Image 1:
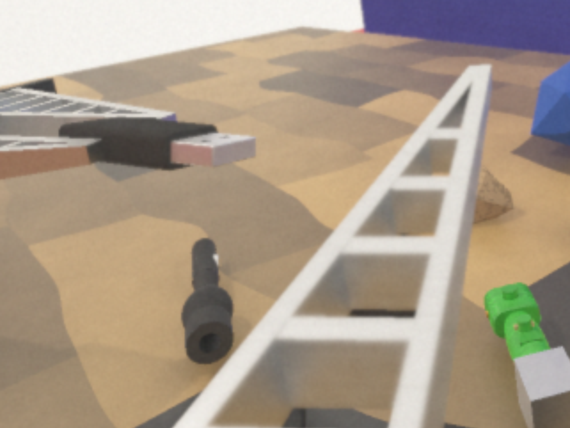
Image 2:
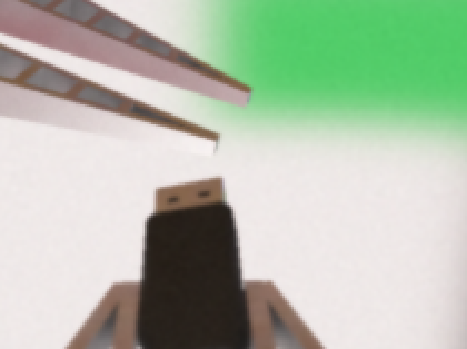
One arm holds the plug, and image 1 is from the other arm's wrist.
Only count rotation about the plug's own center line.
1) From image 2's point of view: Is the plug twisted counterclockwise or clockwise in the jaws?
counterclockwise
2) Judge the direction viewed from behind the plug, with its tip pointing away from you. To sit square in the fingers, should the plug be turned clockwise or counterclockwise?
clockwise
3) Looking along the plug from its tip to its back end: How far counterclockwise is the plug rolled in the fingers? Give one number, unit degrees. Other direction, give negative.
-11
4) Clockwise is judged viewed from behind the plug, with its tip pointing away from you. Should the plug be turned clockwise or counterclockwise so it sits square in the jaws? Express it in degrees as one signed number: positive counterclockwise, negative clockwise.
-11
